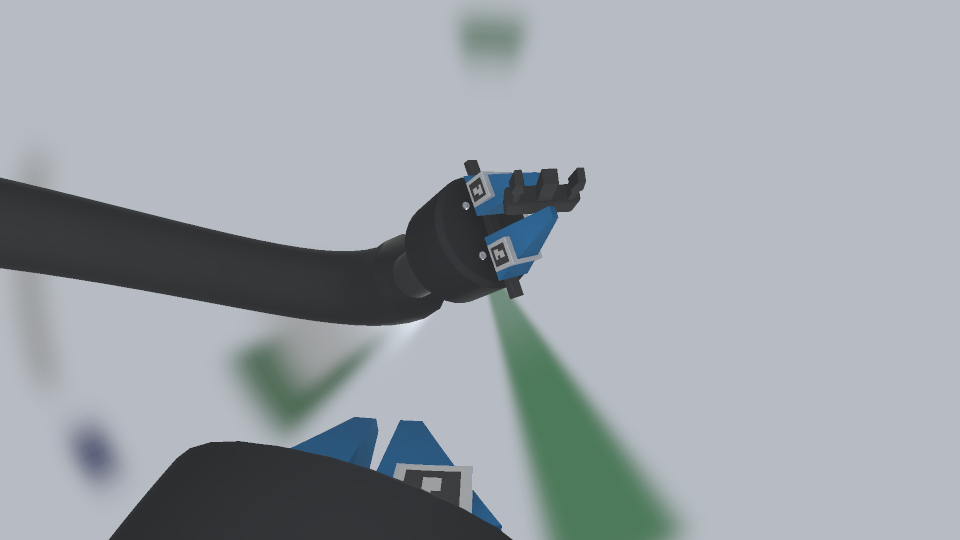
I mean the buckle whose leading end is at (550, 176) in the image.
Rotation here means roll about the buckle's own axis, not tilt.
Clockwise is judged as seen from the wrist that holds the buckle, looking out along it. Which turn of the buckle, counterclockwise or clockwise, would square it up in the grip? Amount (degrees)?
clockwise, 14°
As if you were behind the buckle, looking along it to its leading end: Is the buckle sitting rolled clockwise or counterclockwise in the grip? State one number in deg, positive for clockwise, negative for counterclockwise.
-14
